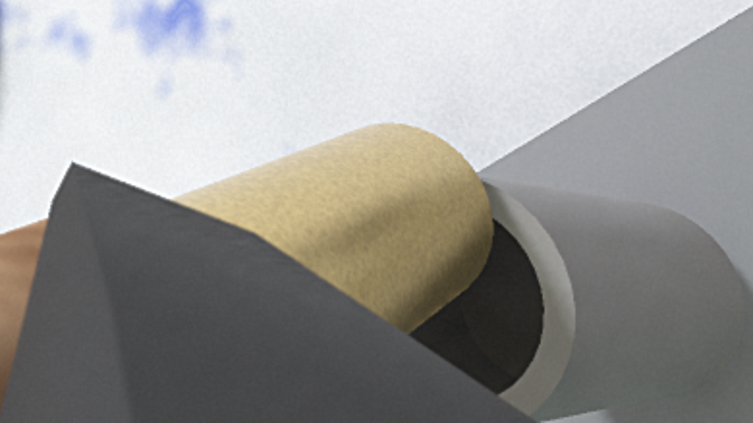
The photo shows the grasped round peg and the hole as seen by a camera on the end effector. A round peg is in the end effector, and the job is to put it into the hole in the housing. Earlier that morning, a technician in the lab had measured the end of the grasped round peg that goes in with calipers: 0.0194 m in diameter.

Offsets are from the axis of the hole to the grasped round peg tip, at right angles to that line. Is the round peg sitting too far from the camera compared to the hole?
Yes
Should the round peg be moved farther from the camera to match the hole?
No
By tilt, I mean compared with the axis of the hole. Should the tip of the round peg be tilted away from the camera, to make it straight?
No
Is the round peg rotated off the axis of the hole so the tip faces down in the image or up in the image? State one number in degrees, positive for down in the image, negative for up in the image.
-12.8
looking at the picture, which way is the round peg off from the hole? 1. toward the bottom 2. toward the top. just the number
2
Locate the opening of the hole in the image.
[441, 299]
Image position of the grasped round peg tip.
[398, 213]
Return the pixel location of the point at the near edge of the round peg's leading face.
[492, 214]
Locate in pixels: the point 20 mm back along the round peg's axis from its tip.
[326, 253]
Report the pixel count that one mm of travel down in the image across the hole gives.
10.0
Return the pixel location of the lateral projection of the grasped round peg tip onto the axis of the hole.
[432, 299]
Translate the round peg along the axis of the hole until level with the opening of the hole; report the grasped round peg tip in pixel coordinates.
[407, 214]
